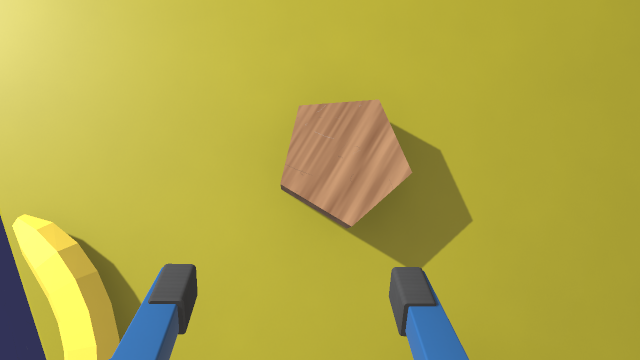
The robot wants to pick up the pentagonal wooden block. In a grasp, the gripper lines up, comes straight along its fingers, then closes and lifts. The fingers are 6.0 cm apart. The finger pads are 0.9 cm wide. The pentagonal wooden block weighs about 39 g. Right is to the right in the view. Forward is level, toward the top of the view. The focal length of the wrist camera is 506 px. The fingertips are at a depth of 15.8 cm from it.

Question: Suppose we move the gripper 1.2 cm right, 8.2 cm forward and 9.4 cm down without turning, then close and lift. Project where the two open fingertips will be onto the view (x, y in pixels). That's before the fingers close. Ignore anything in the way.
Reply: (259, 106) and (375, 110)

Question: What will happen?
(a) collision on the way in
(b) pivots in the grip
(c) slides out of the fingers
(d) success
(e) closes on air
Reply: a

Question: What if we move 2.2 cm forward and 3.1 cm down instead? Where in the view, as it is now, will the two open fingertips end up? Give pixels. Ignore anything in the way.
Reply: (214, 215) and (373, 218)

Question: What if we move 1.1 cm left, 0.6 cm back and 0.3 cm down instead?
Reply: (162, 300) and (353, 302)

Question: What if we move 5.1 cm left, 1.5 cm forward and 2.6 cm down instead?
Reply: (68, 232) and (237, 235)

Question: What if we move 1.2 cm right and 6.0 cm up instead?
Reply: (203, 302) and (509, 305)

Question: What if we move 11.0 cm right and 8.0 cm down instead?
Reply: (460, 268) and (583, 270)

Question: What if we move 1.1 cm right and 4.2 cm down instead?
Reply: (246, 273) and (397, 275)
